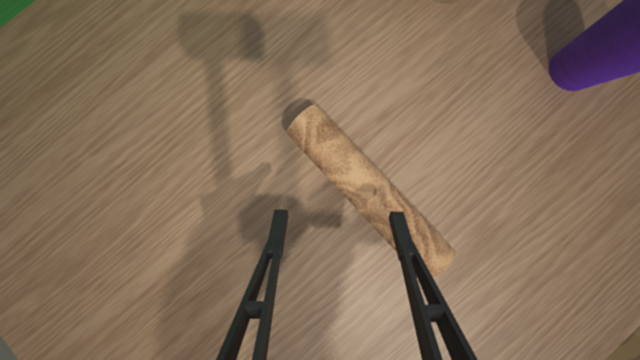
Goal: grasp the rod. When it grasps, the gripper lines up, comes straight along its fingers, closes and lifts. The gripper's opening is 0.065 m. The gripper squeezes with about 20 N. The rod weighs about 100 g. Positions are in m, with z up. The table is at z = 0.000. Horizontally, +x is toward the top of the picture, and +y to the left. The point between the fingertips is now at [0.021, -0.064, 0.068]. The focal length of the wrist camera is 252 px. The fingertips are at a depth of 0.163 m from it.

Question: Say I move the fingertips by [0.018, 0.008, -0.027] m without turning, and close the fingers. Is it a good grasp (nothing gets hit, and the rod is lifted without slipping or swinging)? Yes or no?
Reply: No
